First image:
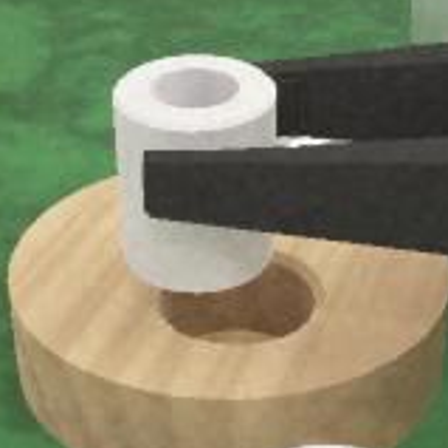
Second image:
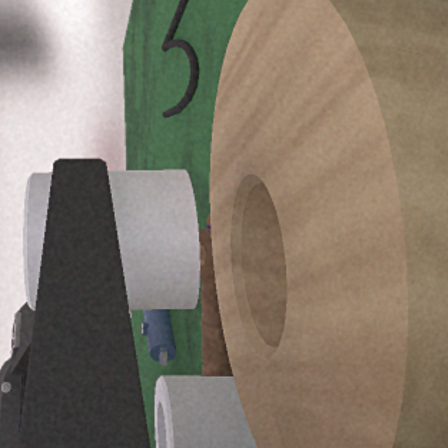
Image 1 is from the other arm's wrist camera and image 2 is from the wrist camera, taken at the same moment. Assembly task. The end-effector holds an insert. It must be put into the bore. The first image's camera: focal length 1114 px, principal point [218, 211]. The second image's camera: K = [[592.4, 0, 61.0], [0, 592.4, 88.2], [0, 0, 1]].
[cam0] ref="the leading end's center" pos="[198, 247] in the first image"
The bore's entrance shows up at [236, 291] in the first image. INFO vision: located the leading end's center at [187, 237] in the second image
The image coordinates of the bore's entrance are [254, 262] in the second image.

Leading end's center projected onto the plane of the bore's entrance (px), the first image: [199, 300]
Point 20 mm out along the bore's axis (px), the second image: [147, 261]
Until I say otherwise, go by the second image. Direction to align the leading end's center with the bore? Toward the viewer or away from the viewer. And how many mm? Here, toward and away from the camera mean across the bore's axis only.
6 mm toward
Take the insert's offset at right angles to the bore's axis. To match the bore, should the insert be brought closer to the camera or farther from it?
Closer
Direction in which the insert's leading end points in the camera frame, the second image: [1.00, -0.03, -0.05]
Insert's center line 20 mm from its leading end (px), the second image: [86, 238]
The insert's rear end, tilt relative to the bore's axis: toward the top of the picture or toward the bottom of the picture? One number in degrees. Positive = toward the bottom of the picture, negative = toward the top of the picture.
+1.2
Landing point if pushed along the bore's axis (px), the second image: [244, 238]
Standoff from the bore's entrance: 11 mm
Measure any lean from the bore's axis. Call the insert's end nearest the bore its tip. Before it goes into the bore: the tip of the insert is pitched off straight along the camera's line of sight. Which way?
Toward the lens
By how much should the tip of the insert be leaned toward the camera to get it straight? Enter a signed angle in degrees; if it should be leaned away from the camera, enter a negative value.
-2.5°
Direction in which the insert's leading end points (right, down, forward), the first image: [0.01, 0.84, 0.54]
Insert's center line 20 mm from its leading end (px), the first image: [196, 148]
